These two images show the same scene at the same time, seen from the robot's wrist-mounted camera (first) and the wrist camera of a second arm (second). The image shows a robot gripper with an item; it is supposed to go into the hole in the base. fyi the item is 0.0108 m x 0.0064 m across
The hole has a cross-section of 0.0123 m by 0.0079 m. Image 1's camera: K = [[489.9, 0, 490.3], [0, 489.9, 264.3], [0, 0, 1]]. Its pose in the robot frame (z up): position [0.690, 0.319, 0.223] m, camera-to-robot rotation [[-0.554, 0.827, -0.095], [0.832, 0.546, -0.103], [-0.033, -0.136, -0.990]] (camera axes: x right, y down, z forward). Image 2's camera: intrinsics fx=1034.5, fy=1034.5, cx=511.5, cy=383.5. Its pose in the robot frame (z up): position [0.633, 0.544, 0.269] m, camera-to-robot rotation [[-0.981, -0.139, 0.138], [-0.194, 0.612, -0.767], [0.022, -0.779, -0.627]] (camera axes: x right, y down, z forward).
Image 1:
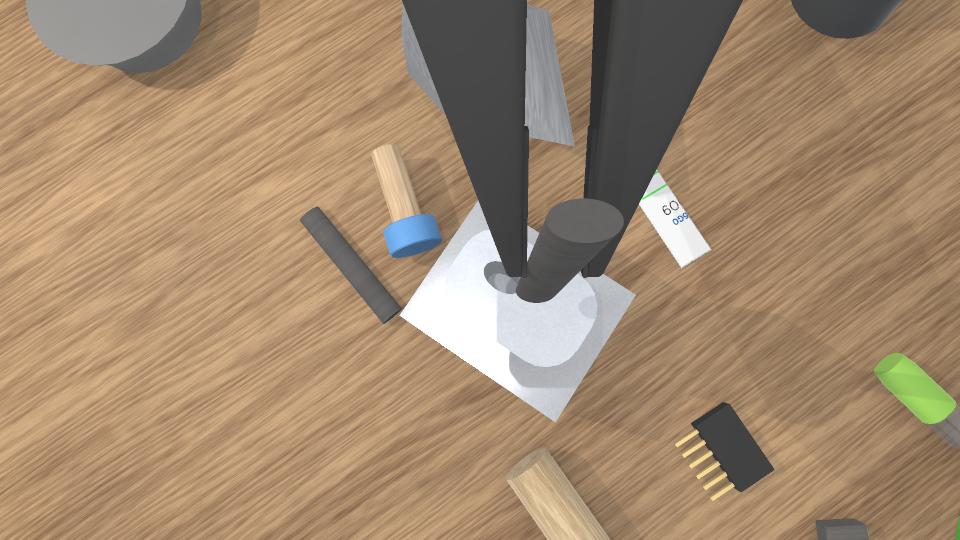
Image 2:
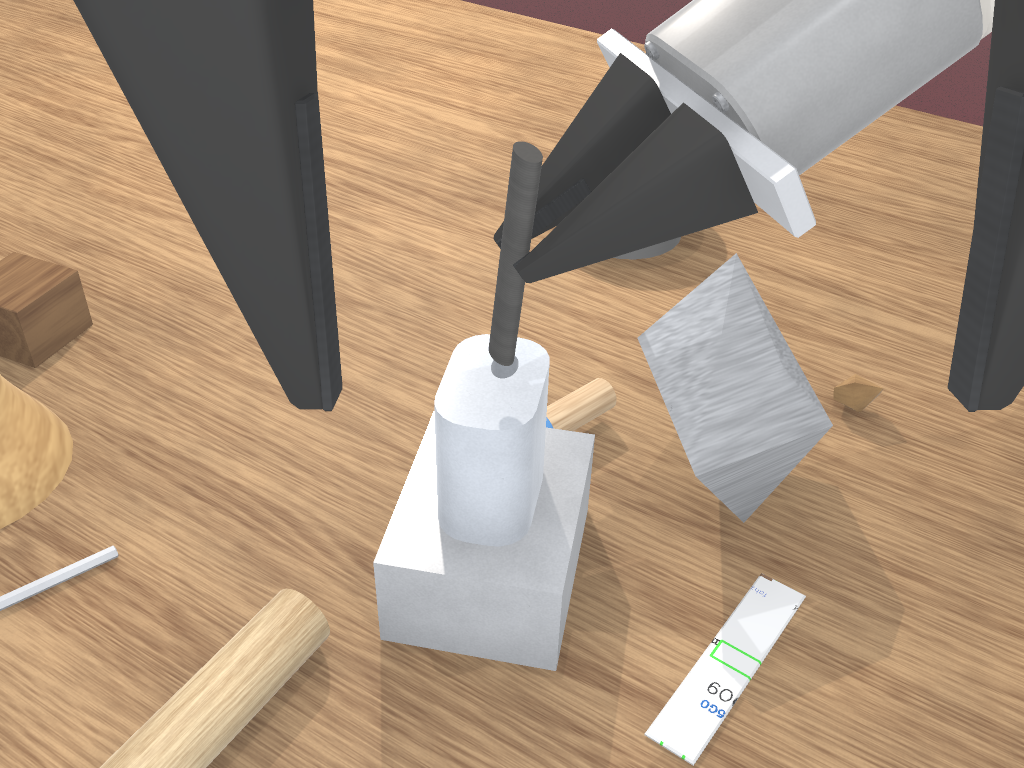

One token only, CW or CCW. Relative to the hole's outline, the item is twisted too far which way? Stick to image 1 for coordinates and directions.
CCW

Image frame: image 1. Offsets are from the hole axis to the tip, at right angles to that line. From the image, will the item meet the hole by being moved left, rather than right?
Yes

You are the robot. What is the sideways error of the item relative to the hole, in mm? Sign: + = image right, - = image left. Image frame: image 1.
+9 mm

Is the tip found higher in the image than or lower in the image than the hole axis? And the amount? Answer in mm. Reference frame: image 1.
5 mm lower

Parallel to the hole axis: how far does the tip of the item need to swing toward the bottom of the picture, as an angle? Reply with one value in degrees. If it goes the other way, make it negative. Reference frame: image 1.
-4

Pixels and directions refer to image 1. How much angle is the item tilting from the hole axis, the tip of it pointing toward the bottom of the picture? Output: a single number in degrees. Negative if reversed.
+4

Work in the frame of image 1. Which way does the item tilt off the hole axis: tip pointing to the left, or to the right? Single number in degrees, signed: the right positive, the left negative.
-3

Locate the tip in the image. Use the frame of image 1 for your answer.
[536, 290]

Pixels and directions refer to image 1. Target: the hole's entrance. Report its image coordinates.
[503, 277]

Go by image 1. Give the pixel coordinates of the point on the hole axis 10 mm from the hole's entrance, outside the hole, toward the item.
[502, 273]

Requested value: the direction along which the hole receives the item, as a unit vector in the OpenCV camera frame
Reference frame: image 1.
[0.03, 0.14, 0.99]

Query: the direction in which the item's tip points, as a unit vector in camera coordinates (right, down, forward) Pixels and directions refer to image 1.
[-0.02, 0.21, 0.98]

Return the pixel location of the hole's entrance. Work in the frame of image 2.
[504, 365]

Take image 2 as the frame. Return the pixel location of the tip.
[501, 354]

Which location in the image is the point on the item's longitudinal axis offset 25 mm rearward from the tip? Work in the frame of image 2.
[511, 279]

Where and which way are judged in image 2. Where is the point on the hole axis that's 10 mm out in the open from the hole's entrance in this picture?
[505, 338]

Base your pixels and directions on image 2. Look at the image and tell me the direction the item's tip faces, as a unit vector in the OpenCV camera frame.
[-0.11, 0.76, 0.64]

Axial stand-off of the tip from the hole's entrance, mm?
12 mm

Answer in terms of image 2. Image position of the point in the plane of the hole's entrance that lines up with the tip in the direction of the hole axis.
[500, 386]

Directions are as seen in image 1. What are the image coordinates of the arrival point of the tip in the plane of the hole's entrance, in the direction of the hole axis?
[533, 294]

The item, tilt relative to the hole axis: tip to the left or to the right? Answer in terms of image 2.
Left

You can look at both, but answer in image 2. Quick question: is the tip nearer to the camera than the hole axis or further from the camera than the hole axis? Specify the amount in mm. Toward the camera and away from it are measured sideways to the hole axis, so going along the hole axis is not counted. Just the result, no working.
10 mm nearer
